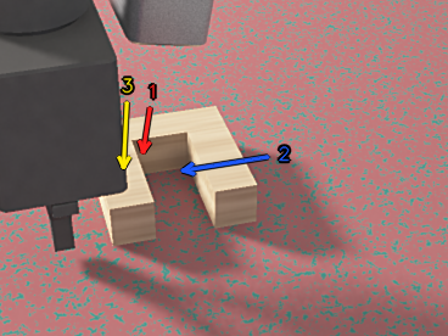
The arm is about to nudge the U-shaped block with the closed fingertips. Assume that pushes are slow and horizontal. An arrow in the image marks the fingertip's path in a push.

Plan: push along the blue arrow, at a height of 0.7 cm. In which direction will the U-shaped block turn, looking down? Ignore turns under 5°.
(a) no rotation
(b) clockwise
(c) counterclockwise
a
